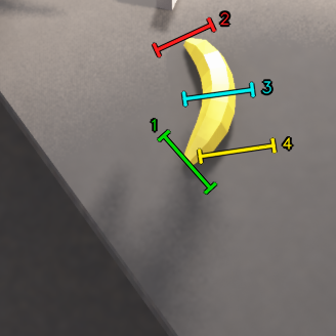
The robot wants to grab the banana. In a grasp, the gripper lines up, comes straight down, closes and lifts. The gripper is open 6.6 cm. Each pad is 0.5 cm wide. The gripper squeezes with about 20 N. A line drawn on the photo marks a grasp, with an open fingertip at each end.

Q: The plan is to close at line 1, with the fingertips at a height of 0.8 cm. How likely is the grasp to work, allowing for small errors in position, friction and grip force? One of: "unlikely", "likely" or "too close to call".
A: unlikely
